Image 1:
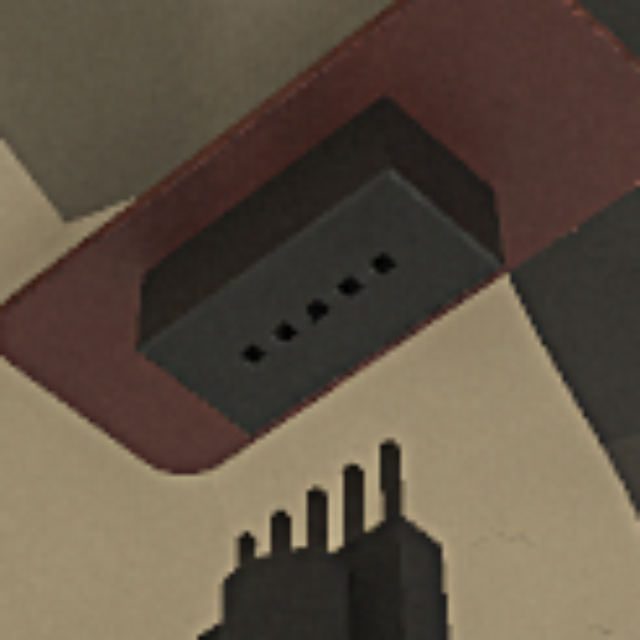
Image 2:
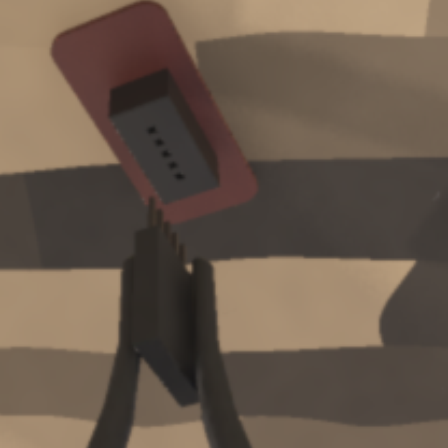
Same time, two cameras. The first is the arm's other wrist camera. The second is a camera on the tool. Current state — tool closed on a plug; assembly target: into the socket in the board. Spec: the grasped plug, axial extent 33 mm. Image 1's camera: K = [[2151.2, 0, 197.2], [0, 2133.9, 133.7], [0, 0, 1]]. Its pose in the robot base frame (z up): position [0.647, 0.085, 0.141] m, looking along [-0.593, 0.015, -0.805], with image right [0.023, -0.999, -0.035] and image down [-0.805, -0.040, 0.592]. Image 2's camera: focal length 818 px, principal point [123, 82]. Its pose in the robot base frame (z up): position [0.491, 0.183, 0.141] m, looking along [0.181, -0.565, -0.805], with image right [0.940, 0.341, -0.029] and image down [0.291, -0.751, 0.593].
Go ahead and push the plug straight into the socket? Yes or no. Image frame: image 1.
Yes. It's lined up and straight, so push it straight in.
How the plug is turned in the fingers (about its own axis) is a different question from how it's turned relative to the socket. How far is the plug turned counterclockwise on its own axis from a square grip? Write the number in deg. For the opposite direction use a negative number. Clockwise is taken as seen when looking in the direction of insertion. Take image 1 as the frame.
+27
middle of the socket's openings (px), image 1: [316, 312]
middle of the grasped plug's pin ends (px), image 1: [316, 492]
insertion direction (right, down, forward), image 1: [0.04, -0.59, 0.80]
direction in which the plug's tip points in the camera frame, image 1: [0.03, -0.59, 0.80]
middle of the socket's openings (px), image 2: [166, 154]
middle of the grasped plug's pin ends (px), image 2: [167, 222]
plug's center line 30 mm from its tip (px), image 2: [169, 359]
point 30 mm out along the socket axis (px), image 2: [168, 265]
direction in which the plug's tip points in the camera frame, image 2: [0.03, -0.59, 0.80]
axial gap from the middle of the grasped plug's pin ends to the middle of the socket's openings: 19.8 mm
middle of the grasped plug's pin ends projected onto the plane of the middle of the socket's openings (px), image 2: [166, 153]
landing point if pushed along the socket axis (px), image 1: [314, 312]
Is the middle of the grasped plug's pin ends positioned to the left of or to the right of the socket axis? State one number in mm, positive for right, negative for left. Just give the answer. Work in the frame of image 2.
0.0
